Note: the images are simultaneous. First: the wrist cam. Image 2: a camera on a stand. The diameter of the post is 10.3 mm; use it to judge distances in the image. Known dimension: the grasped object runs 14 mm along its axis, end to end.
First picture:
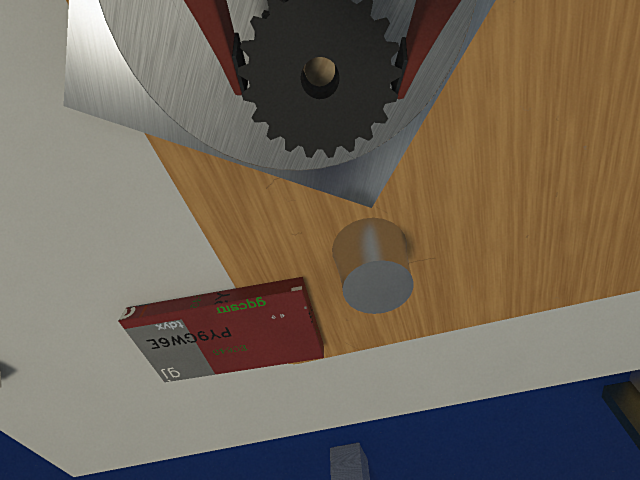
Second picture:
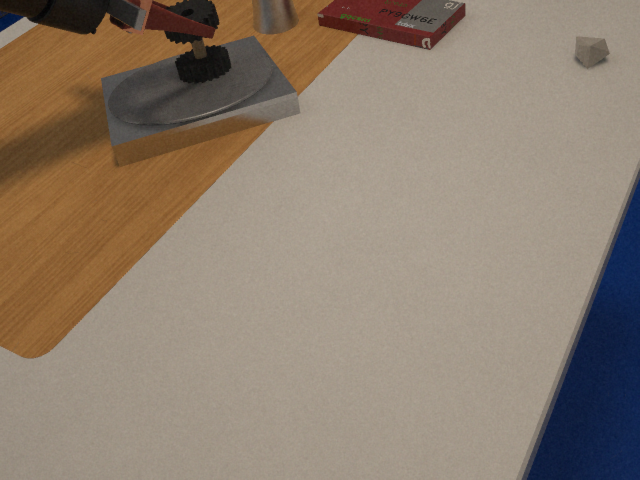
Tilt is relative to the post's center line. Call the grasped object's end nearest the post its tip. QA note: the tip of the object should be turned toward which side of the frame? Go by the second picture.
Left

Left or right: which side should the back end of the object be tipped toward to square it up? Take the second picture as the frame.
Right

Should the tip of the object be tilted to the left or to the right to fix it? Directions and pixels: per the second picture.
The tip should be tilted to the left.

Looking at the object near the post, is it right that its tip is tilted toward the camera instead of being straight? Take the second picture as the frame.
No

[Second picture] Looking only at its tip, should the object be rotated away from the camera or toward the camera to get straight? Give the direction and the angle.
Toward the camera, 11°

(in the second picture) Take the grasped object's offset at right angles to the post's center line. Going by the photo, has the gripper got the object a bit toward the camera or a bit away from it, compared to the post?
A bit toward the camera, 1.9 mm.

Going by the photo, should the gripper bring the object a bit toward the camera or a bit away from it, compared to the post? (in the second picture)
A bit away from the camera, 1.9 mm.
